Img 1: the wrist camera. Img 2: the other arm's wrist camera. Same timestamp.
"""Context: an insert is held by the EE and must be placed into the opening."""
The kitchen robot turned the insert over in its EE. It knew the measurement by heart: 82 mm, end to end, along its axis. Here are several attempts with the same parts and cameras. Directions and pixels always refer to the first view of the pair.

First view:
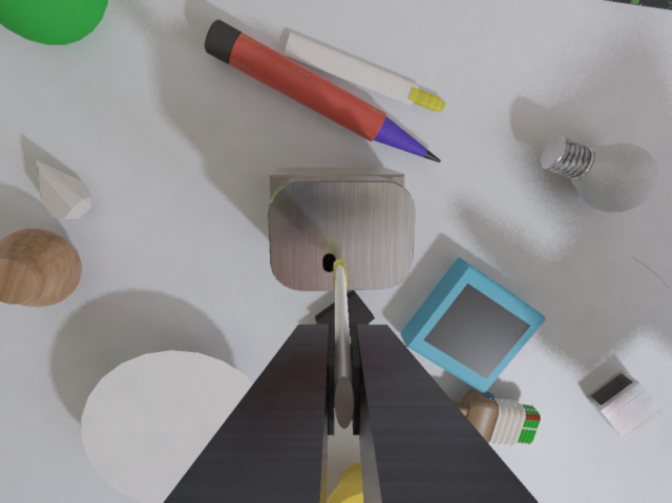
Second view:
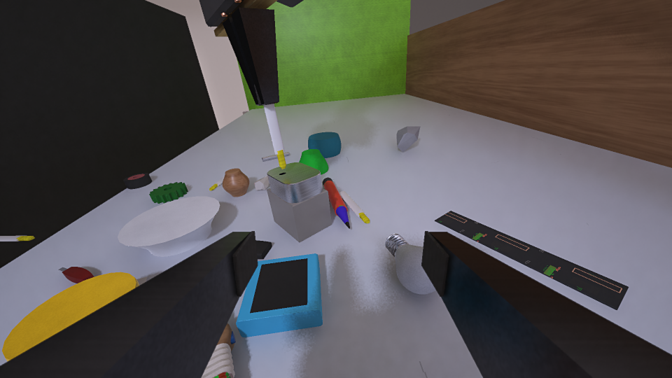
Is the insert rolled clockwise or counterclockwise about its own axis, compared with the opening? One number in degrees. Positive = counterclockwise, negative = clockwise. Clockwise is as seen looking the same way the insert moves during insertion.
+0.8
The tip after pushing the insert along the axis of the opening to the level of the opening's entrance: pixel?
(338, 260)

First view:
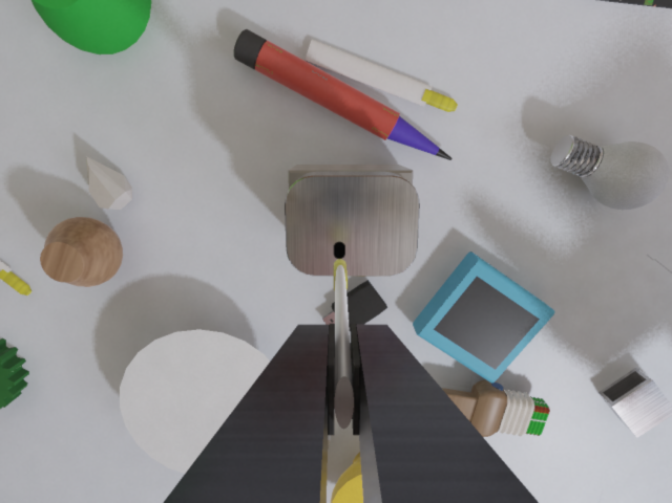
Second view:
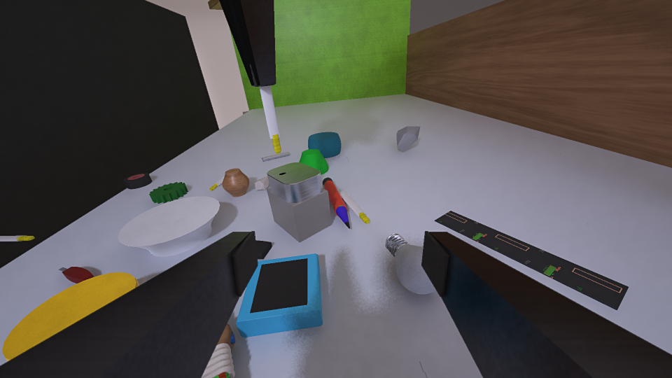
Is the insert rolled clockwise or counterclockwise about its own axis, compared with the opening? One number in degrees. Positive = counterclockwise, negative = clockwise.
0.0
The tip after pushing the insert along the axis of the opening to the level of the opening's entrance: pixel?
(339, 250)

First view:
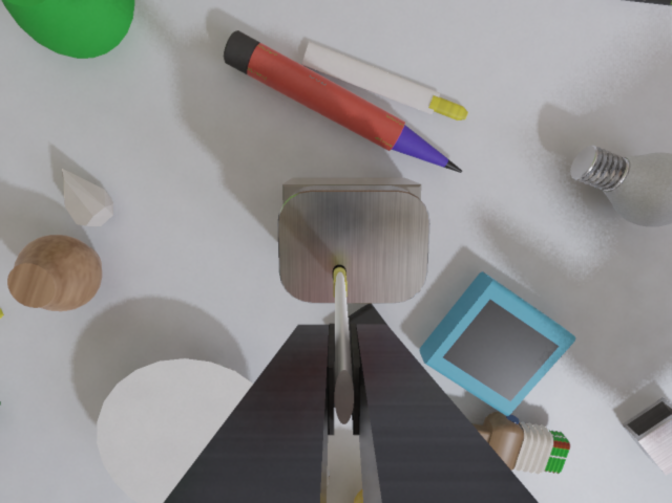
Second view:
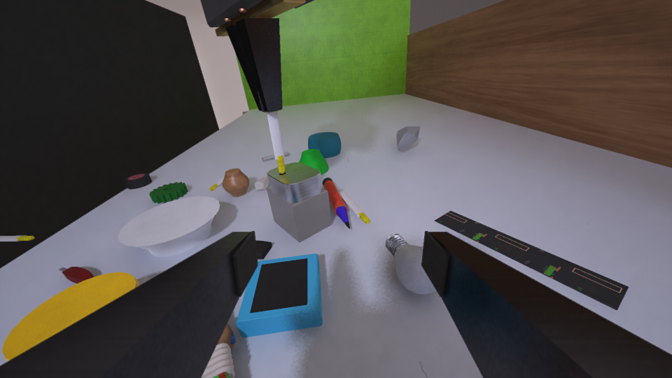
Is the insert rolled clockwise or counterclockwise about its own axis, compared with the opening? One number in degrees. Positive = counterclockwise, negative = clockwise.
0.0
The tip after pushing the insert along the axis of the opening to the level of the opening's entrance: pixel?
(339, 274)
